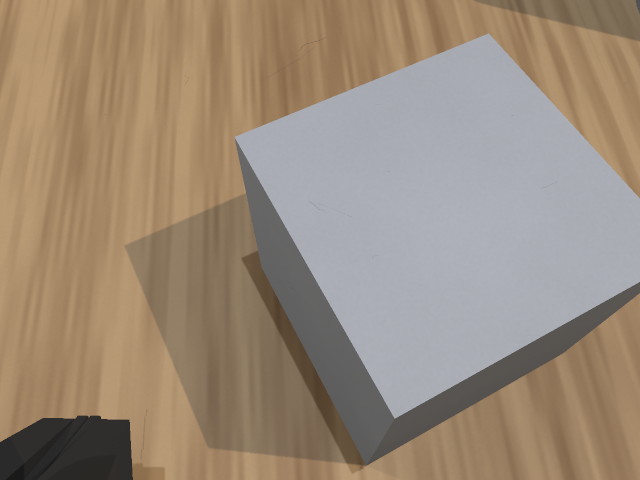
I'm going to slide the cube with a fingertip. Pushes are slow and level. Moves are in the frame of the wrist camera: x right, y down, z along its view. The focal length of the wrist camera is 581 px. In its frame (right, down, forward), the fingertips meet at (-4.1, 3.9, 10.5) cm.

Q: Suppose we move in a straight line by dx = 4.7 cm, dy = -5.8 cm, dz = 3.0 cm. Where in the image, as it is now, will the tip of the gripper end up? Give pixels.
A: (344, 162)

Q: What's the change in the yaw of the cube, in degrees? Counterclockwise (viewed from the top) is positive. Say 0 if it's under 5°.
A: -22
